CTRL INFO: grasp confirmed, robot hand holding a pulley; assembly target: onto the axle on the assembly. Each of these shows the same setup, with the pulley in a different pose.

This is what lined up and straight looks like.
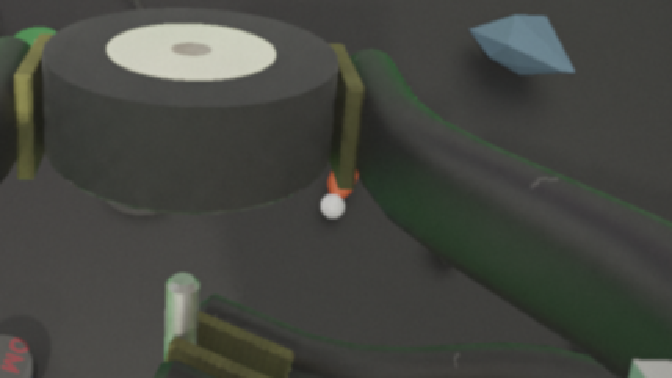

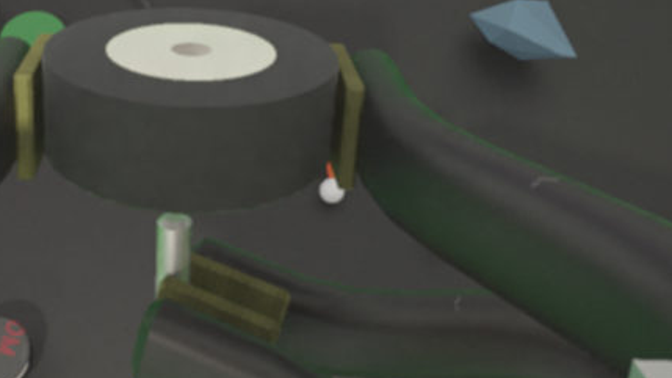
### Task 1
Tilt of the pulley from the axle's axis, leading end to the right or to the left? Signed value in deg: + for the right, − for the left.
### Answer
0
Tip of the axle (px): (174, 216)

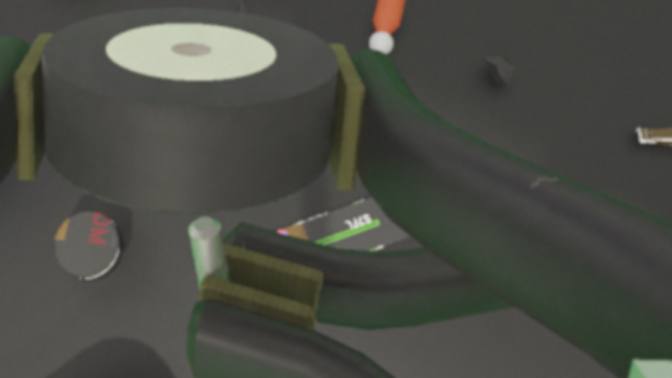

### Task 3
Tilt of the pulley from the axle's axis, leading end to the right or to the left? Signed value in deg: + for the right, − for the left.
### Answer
-11
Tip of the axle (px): (203, 224)

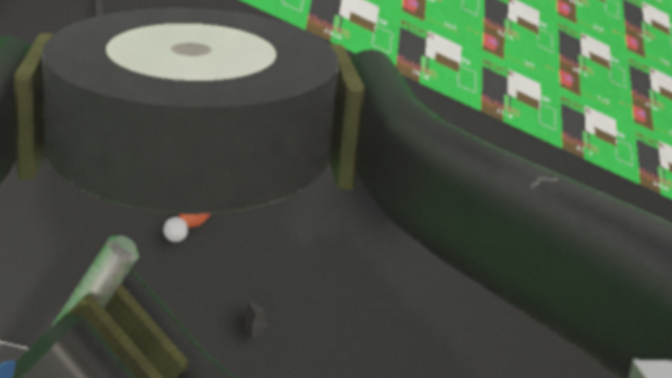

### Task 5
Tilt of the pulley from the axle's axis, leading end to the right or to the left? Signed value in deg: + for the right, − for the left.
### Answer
29
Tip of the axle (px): (126, 243)

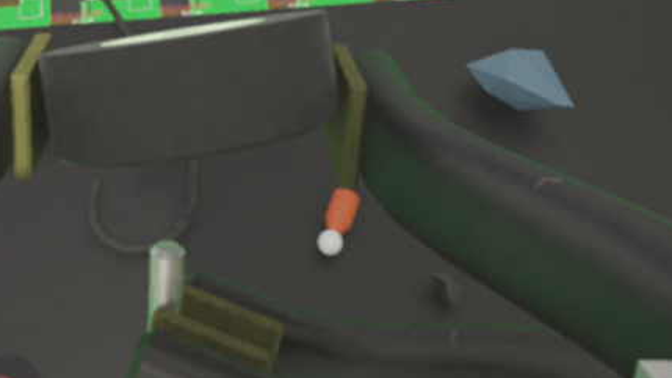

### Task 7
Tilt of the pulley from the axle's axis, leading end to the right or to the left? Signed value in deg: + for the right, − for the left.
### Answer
11
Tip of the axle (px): (167, 245)

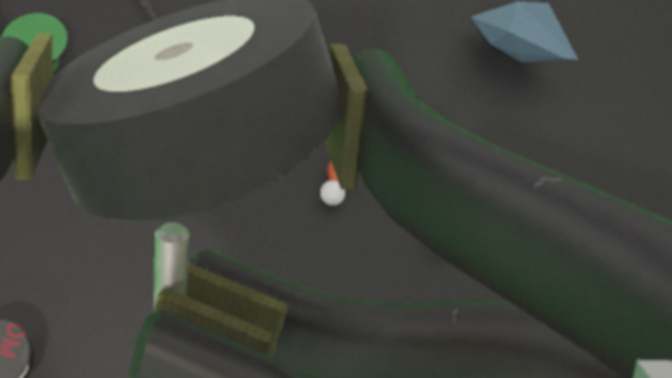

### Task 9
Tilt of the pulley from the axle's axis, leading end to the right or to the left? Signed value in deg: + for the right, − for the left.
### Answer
21
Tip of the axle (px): (172, 228)

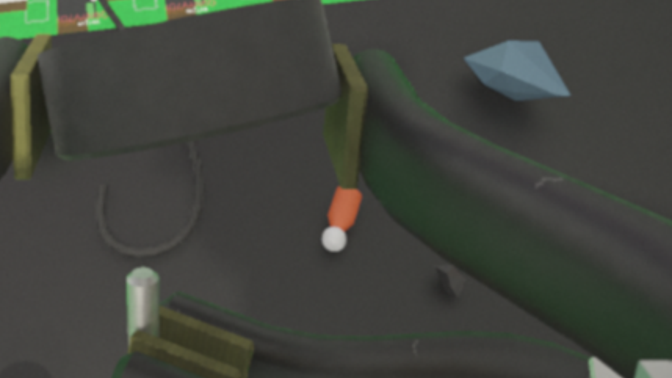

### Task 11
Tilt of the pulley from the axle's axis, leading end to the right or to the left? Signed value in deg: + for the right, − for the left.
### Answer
11
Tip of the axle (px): (142, 273)

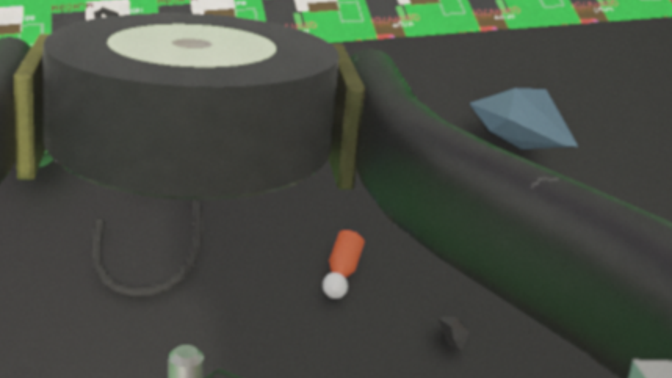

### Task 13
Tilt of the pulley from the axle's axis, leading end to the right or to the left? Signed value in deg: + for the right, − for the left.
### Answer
0
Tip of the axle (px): (186, 351)
